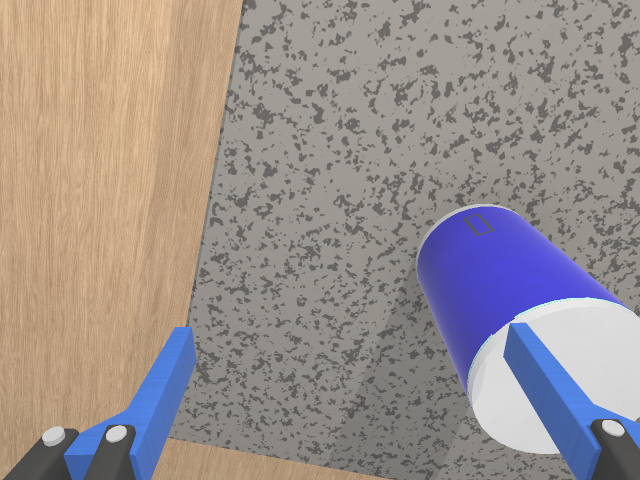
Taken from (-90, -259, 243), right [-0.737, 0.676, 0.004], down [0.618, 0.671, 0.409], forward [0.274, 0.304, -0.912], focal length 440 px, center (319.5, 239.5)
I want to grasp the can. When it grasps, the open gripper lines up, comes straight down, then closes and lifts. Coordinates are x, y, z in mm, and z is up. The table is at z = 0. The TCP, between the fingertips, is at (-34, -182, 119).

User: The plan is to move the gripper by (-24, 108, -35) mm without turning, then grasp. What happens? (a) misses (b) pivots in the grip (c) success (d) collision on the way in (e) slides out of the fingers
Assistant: e
